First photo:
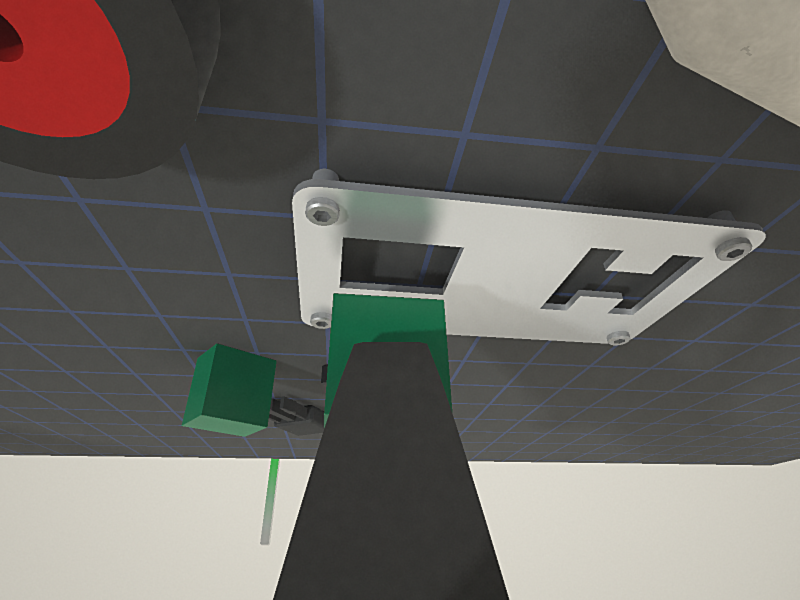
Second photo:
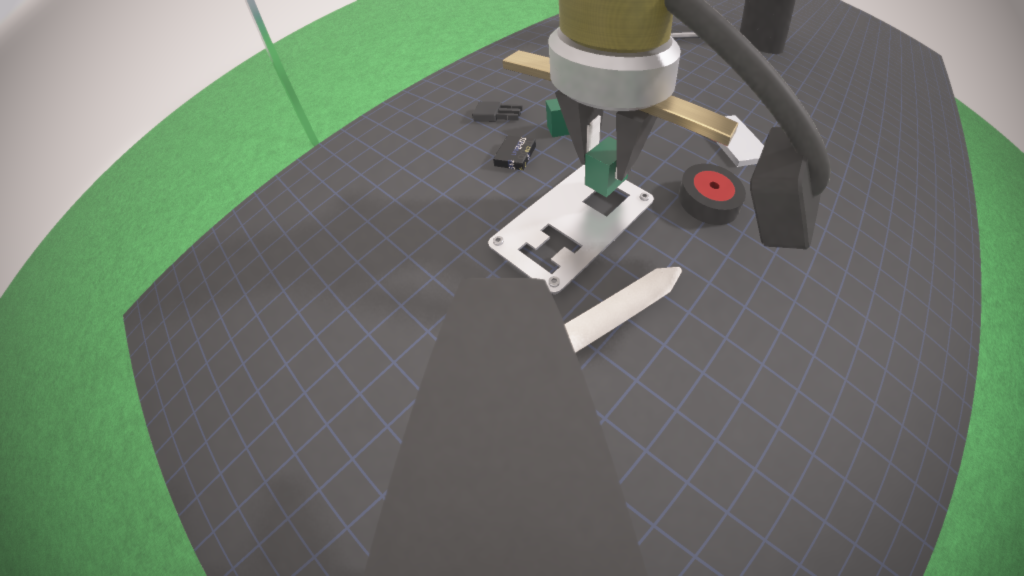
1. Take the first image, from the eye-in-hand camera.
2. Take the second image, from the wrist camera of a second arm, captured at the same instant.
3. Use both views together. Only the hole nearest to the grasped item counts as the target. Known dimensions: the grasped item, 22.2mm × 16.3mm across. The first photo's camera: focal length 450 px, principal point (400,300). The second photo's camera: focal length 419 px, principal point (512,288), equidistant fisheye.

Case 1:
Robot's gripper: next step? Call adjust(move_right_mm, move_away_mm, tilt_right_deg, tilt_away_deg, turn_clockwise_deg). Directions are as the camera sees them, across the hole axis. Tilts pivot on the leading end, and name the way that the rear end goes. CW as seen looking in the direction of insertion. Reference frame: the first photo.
adjust(2.8, -2.5, 0, 1, 1)

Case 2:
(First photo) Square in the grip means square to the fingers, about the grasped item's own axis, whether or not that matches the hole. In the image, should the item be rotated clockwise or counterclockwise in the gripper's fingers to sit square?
counterclockwise

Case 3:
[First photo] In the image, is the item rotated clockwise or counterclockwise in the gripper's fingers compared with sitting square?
clockwise

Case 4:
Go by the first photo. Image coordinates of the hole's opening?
(397,268)

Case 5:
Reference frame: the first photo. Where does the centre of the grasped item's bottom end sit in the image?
(385,315)

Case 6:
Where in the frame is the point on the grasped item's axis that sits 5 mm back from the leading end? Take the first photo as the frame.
(385,336)

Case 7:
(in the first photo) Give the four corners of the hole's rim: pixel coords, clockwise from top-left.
(342,237), (464,247), (443,295), (339,287)

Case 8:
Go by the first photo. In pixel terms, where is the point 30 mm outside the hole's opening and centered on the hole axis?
(399,400)

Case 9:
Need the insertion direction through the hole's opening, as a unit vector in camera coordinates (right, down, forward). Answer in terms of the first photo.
[-0.01, -0.86, 0.51]

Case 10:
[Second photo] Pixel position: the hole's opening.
(606,198)

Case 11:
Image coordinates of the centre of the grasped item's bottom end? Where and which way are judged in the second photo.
(606,181)

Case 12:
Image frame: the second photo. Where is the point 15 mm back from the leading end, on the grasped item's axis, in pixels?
(607,162)

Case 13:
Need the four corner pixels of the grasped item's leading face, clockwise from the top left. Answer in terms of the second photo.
(584,184), (606,166), (627,178), (606,197)

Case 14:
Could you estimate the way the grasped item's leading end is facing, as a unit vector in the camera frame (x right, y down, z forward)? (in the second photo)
[0.10, 0.54, 0.83]

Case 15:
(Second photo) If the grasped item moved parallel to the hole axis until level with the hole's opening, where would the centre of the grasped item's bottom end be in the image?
(605,194)

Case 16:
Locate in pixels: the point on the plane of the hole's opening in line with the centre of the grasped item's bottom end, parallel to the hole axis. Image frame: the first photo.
(385,275)

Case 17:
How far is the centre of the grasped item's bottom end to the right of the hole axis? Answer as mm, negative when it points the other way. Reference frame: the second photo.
-1.0

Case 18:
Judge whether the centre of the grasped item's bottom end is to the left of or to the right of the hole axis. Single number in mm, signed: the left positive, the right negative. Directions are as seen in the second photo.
+1.0
